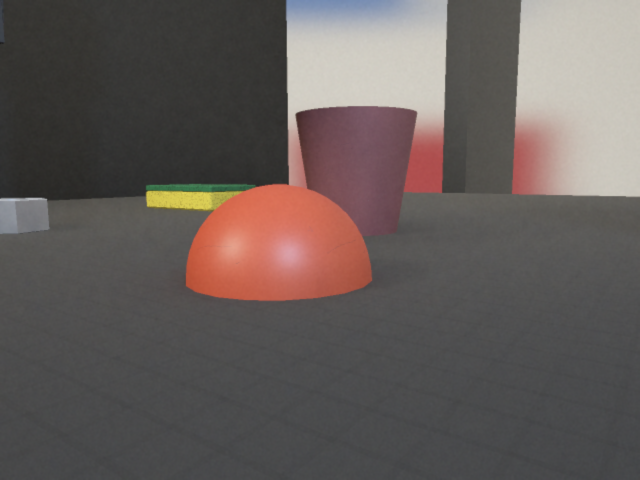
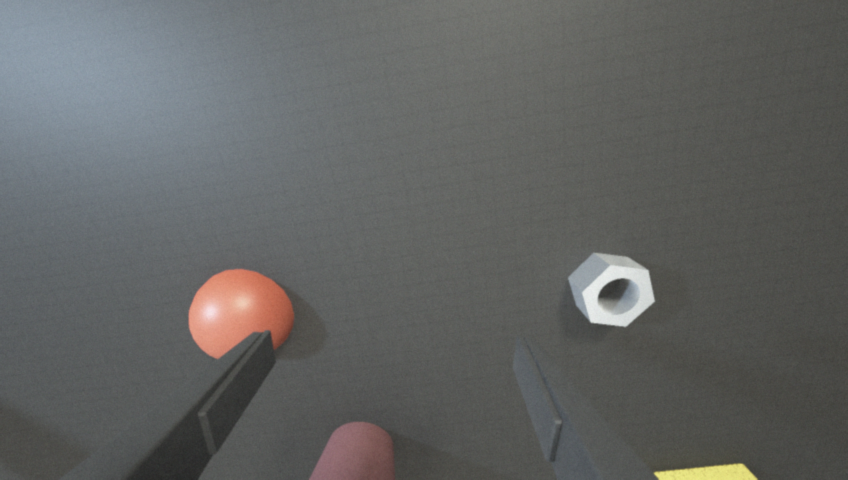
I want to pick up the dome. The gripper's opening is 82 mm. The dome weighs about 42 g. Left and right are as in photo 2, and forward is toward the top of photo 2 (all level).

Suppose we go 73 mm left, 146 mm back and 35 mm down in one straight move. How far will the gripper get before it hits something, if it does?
About 152 mm
